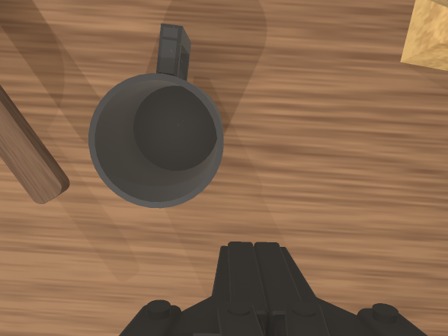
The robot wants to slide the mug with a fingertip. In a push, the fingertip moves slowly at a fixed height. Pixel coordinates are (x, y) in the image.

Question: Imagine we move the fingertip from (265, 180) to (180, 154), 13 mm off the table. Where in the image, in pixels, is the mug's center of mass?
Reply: (170, 124)

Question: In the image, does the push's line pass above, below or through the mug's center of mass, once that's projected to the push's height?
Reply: Below it

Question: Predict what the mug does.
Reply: It slides, and turns clockwise by about 50° (seen from above).
